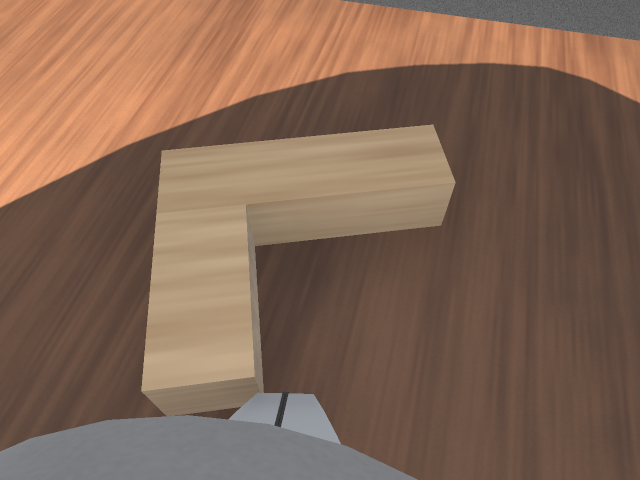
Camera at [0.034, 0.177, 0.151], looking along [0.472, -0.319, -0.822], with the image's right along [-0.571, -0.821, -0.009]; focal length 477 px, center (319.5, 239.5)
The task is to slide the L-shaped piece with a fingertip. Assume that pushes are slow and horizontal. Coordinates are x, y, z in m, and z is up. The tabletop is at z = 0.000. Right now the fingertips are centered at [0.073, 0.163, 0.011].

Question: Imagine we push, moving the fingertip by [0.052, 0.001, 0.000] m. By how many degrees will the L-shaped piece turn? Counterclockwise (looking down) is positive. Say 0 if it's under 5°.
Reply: -28
